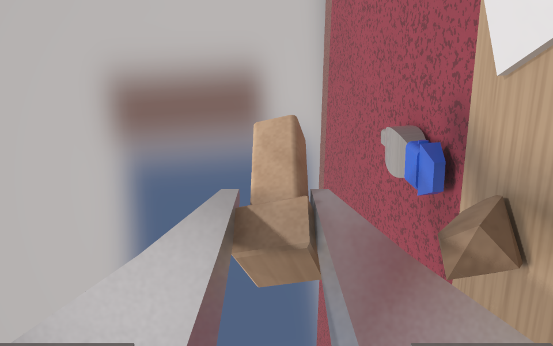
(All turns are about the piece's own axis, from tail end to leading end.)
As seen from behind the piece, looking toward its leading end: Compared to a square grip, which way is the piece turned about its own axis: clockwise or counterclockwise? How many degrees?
17° counterclockwise
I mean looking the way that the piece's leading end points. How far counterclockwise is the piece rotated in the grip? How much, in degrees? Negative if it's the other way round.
17
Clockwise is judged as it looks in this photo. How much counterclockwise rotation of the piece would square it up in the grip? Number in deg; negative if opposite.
-17
